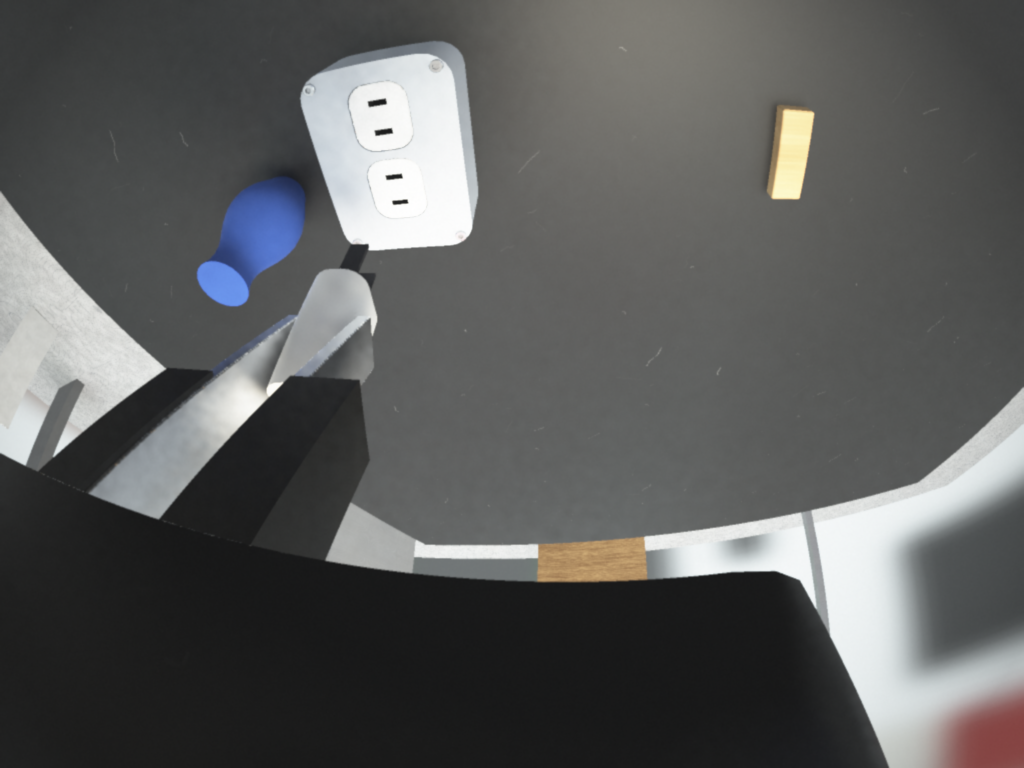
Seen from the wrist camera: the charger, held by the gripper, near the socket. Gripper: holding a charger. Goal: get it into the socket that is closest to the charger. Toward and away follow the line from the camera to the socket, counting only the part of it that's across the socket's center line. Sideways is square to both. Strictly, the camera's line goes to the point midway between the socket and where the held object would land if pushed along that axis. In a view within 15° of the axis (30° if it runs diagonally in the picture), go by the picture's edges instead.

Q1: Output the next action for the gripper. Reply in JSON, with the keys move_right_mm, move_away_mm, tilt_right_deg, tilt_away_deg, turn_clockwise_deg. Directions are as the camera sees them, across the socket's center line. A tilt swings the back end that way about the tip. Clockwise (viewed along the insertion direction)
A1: {"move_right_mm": 0.1, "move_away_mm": 0.2, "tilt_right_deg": 0, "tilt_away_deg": 0, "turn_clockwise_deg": -6}

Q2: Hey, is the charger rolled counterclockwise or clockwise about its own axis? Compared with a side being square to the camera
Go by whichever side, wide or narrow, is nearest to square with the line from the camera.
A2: Counterclockwise

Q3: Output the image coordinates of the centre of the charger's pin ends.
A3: (364, 259)

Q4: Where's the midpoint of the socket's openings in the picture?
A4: (397, 189)

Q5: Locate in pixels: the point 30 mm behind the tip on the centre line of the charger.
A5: (337, 325)

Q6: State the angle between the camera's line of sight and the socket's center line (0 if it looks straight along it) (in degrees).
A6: 32.8°

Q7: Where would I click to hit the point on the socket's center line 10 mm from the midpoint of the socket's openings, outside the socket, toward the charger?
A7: (391, 201)

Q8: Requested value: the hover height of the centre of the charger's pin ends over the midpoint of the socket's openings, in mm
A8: 48.2 mm

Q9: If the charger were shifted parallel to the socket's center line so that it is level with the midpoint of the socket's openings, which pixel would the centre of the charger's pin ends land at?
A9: (397, 189)

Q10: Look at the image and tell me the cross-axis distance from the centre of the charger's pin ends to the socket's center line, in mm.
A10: 0.2 mm
